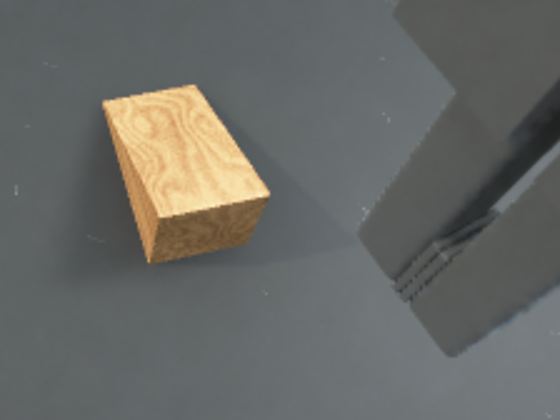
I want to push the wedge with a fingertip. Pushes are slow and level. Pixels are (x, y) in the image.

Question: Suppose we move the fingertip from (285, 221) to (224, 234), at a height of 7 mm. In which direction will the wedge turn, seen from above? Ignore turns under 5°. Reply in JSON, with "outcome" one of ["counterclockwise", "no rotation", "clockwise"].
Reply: {"outcome": "clockwise"}
